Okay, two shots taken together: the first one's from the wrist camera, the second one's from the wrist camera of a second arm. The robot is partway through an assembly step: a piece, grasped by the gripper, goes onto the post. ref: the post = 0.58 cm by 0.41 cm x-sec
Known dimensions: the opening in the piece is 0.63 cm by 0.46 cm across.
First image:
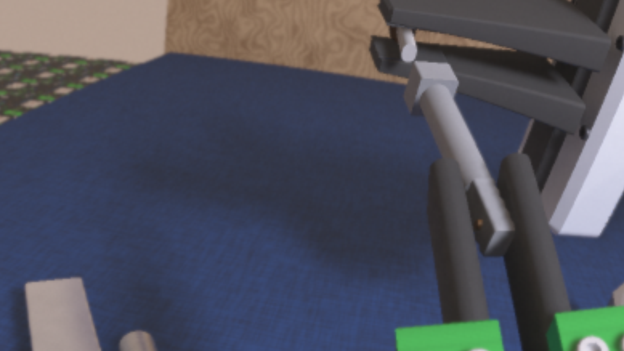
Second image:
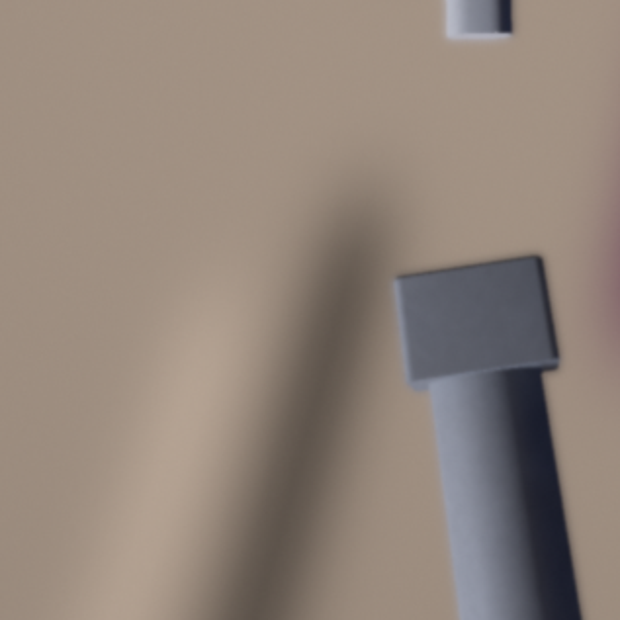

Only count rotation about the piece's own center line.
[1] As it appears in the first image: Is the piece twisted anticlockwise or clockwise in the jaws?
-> clockwise

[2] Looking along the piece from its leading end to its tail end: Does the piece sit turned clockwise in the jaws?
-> no

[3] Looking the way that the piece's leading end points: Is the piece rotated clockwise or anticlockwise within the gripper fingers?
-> clockwise

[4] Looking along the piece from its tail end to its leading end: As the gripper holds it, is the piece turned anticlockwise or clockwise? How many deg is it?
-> 15° clockwise
